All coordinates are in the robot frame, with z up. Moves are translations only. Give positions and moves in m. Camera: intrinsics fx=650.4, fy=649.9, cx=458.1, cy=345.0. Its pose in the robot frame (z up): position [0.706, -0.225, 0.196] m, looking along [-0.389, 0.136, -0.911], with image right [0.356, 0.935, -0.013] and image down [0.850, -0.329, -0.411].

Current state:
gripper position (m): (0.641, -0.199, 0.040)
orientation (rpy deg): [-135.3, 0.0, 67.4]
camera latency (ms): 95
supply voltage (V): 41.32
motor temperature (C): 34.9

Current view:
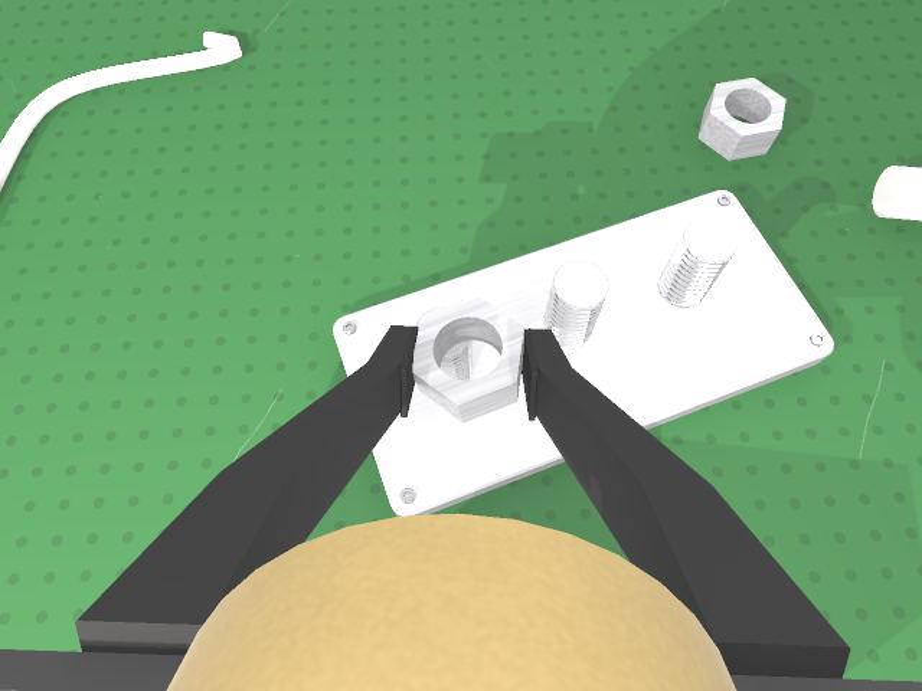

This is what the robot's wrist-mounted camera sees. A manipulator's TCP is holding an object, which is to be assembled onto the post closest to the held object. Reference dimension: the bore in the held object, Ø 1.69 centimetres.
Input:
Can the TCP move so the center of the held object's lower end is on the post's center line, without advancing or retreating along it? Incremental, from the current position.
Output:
(-0.014, -0.003, 0.000)
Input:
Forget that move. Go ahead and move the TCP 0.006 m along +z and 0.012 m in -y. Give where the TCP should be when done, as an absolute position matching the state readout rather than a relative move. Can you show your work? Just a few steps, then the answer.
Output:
Now at (0.641, -0.199, 0.040)
Move by (0.000, -0.012, 0.006)
x: 0.641 + 0.000 = 0.641
y: -0.199 - 0.012 = -0.211
z: 0.040 + 0.006 = 0.046
Final answer: (0.641, -0.211, 0.046)
